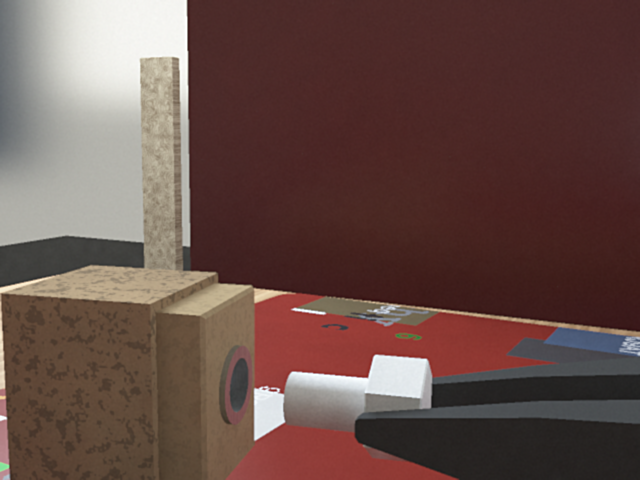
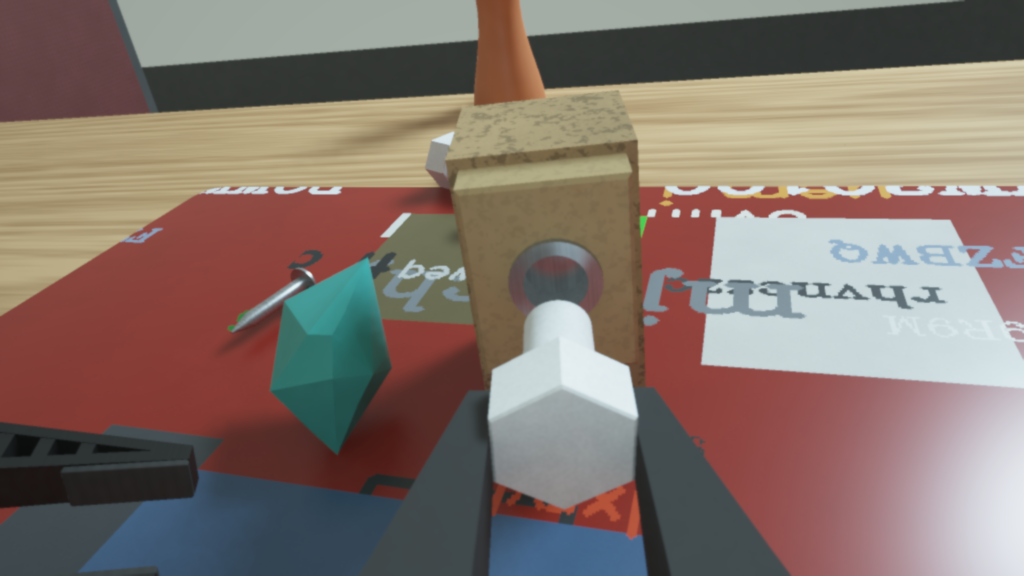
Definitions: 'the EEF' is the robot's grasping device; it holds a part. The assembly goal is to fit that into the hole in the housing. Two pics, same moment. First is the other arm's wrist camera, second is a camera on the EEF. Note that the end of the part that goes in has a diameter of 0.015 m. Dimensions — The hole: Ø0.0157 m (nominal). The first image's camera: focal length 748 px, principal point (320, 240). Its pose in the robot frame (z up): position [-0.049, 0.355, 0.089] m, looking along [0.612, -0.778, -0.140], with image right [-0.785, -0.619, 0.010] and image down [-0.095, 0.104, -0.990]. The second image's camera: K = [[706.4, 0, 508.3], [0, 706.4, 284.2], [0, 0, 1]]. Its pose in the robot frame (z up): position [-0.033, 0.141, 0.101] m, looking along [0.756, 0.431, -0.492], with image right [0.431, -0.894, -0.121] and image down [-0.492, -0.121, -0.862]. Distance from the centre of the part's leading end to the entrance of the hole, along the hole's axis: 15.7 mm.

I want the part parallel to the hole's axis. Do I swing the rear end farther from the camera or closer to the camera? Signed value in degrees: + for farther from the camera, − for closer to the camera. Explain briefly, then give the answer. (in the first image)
If it were straight, the part would be seen about 74° from end-on
It's seen about 74° from end-on
Its rear end leans 74 - 74 = 0°
Answer: 0
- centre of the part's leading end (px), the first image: (290, 398)
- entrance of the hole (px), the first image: (239, 384)
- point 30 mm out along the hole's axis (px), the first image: (339, 394)
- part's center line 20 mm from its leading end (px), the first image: (359, 405)
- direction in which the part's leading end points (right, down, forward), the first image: [-0.97, -0.04, 0.25]
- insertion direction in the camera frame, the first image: [-0.97, -0.04, 0.25]
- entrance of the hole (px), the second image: (555, 284)
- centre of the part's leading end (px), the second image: (557, 329)
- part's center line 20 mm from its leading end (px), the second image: (560, 385)
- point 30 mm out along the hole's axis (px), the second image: (559, 358)
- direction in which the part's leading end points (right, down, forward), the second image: [0.03, -0.50, 0.87]
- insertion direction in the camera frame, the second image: [0.03, -0.50, 0.87]
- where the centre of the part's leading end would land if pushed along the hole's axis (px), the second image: (555, 293)
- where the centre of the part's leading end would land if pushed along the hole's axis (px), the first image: (239, 393)
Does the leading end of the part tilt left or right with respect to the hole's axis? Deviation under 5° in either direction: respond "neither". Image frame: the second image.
neither
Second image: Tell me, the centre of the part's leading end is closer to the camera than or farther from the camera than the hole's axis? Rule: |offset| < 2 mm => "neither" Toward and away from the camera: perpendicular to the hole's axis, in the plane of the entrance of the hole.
farther
